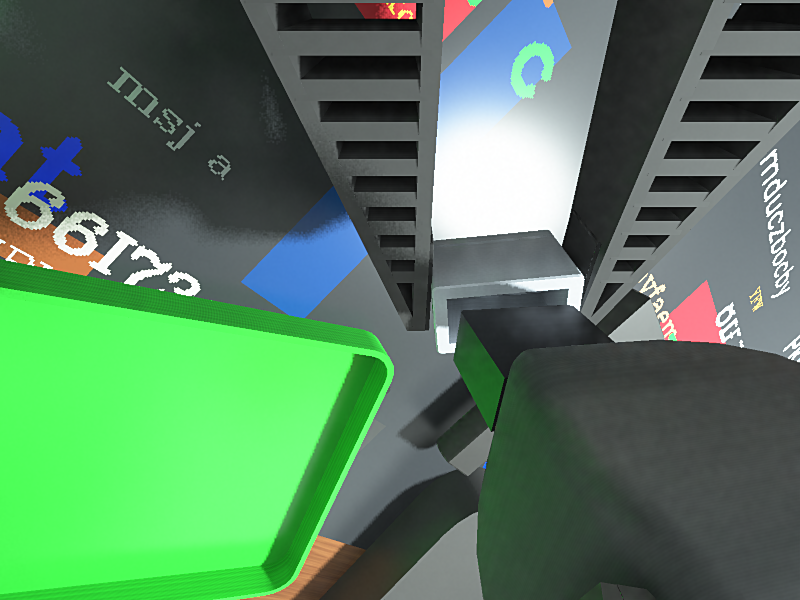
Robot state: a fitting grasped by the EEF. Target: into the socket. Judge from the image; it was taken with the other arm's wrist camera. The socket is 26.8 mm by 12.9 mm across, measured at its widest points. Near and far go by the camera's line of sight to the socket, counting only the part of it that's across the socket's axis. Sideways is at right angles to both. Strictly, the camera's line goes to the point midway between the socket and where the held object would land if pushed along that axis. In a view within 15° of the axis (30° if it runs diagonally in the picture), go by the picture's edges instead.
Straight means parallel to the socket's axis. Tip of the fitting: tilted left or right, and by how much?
Left by 13°
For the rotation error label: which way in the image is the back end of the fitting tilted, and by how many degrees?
Right, 13°
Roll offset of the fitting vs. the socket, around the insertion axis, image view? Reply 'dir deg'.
cw 11
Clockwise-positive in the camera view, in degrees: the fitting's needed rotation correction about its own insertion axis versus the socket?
-11°
